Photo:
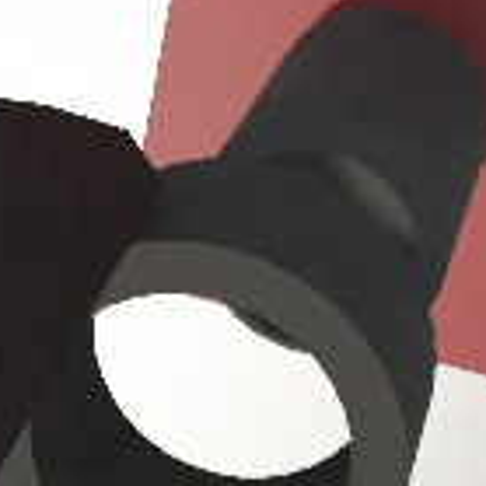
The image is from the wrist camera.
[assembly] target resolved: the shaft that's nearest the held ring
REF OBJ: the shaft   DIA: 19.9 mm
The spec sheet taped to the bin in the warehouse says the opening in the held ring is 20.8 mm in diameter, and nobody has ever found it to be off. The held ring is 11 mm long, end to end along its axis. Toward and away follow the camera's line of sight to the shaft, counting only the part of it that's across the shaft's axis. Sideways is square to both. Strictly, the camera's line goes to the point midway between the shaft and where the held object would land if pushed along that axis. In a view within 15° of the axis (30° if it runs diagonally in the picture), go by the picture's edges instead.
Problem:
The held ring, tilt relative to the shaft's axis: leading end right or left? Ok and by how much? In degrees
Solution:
1° left
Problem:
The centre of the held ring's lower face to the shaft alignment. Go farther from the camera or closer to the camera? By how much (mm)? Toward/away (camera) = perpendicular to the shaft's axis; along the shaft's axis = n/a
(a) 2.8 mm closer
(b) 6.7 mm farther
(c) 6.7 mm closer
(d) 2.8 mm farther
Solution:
a
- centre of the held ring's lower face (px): (239, 342)
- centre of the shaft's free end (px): (314, 249)
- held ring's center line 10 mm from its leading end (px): (194, 435)
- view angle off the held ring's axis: 36°
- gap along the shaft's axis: 9.4 mm
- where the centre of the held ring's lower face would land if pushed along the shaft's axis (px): (277, 269)
